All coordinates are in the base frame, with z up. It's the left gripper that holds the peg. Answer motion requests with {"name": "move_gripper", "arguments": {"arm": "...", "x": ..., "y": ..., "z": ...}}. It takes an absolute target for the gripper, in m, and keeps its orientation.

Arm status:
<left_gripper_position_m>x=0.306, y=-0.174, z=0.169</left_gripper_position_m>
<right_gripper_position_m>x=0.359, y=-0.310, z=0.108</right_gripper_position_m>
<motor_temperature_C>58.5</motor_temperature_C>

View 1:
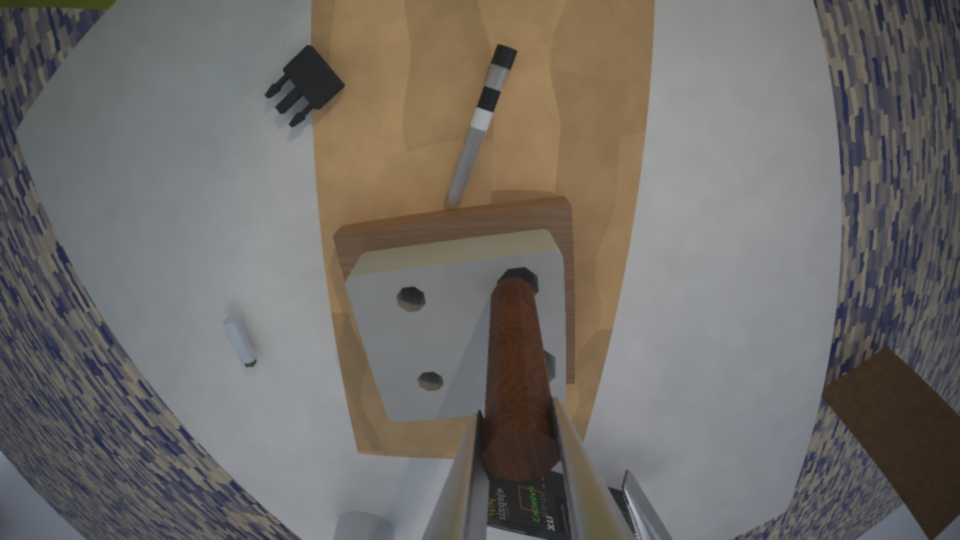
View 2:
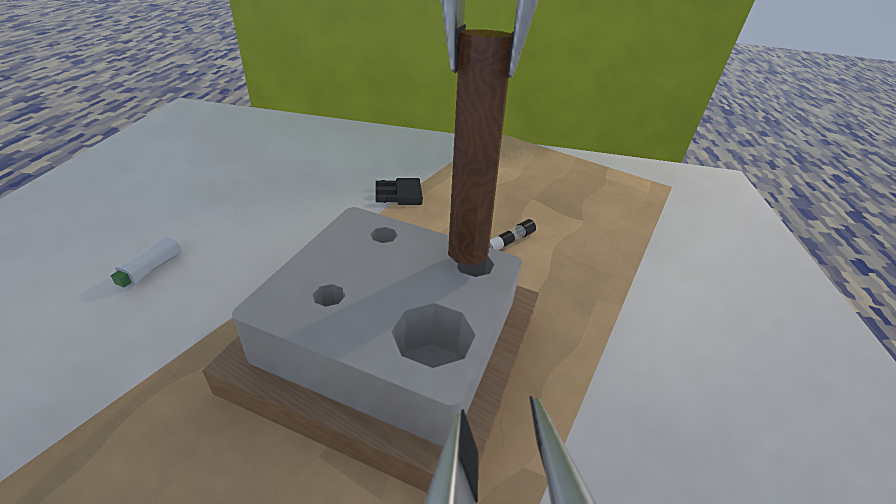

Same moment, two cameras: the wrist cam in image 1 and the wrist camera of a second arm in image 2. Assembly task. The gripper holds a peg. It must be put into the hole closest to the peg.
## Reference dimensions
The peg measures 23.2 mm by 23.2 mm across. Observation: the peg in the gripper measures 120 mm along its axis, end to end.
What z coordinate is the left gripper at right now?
0.169 m
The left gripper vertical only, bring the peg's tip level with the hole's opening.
{"name": "move_gripper", "arguments": {"arm": "left", "x": 0.306, "y": -0.174, "z": 0.161}}
